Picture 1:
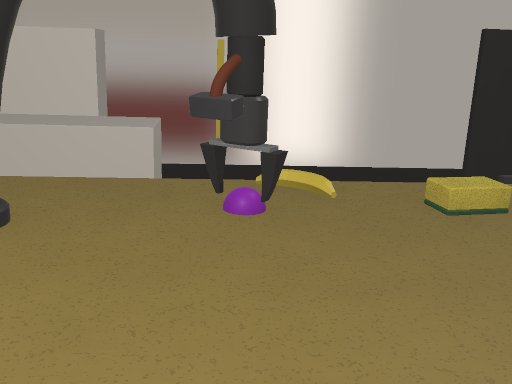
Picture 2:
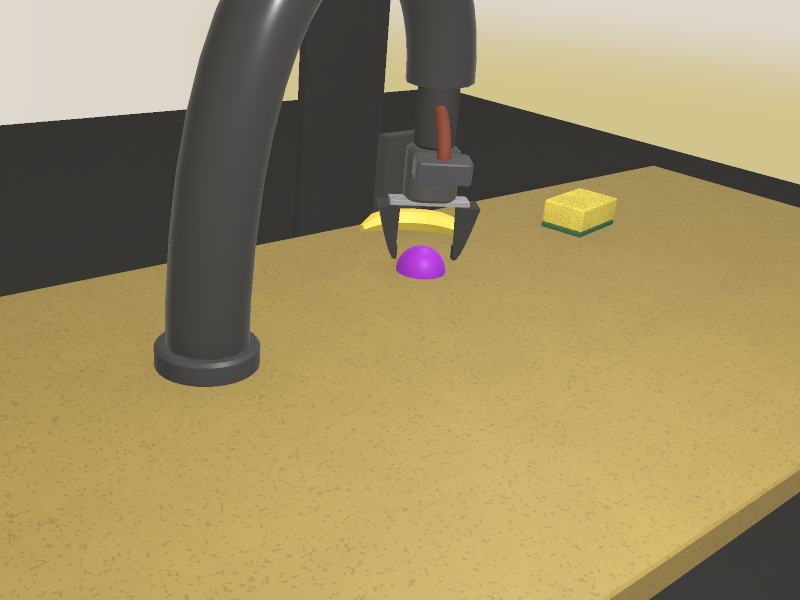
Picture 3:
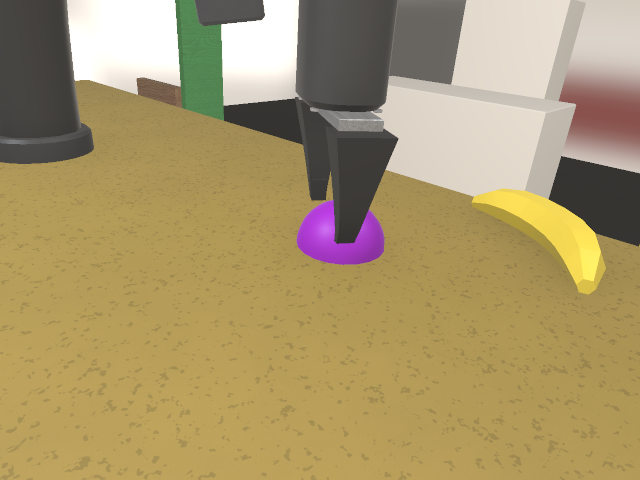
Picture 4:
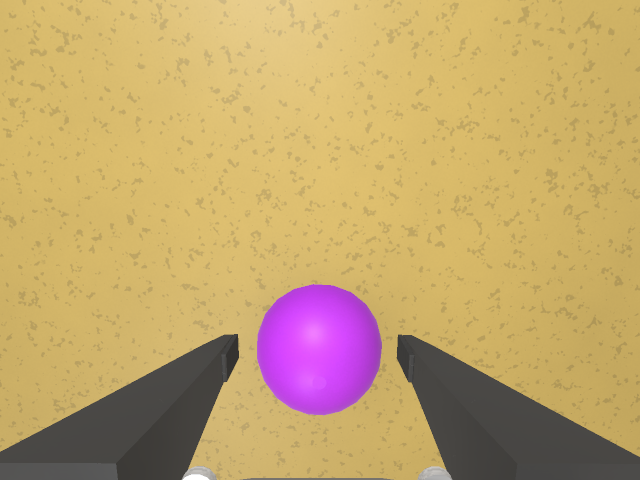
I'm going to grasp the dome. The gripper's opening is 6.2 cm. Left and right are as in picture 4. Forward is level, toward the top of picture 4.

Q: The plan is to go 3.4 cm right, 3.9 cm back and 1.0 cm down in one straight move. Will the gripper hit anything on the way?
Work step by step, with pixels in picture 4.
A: Path of the gripper's tip: (318, 345) to (394, 416)
Height above the table: 1.8 cm to 0.8 cm
After 1.3 cm, a finger hits the dome at (262, 368).
Answer: Yes.
